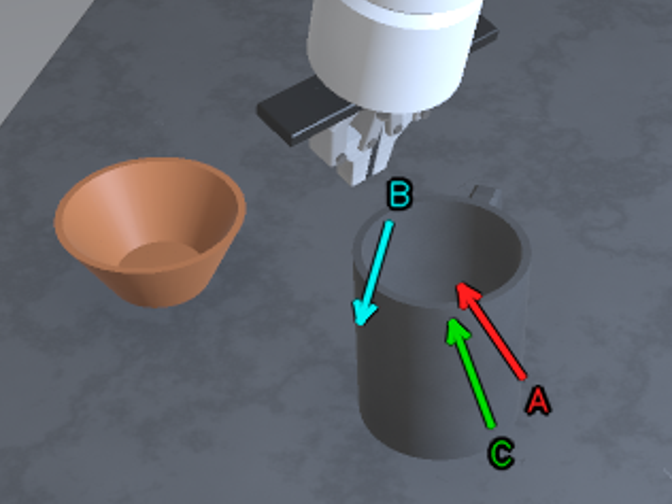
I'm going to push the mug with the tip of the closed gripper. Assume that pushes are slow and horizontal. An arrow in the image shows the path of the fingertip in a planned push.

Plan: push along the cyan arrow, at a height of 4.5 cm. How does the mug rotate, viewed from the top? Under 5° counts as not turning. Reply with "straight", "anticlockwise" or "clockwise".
anticlockwise
